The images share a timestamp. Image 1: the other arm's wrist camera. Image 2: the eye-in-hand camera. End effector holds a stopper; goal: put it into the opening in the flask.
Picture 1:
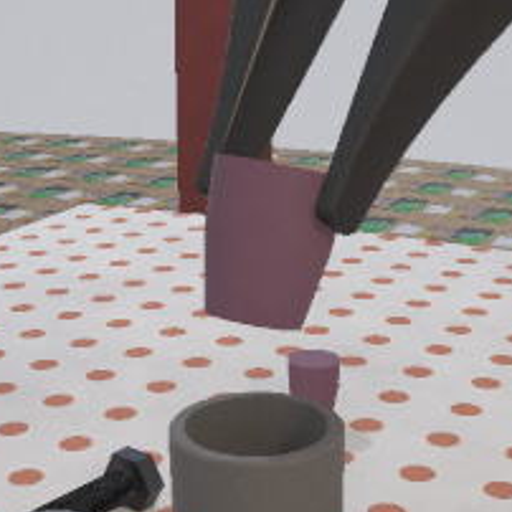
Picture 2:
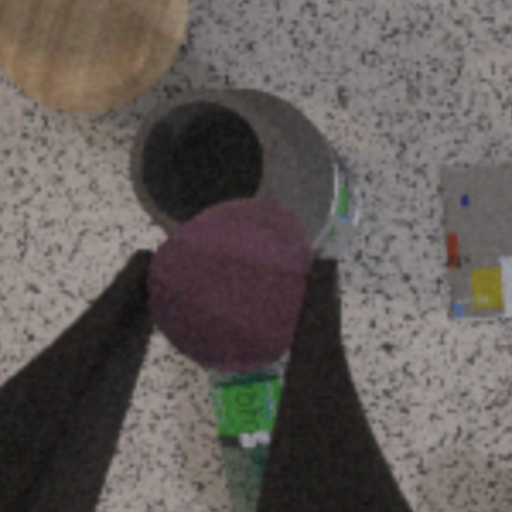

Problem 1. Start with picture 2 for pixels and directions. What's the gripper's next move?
Tilt the stopper's tail end 17 deg toward the top of the picture, pivoting on its leading end. Move the stopper 11.6 mm to the left and 12.9 mm toward the top of the picture. Then slide it straight in.
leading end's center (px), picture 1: [252, 320]
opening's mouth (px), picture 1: [256, 424]
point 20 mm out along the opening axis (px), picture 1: [254, 286]
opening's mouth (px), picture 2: [201, 163]
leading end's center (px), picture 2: [260, 246]
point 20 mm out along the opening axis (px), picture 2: [168, 148]
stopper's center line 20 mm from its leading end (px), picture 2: [231, 288]
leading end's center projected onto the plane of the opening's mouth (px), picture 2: [271, 247]
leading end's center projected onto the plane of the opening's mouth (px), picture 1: [253, 378]
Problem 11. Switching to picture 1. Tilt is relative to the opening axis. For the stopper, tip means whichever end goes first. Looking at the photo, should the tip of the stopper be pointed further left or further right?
It should be pointed further right.
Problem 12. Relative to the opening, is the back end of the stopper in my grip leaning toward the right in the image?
Yes
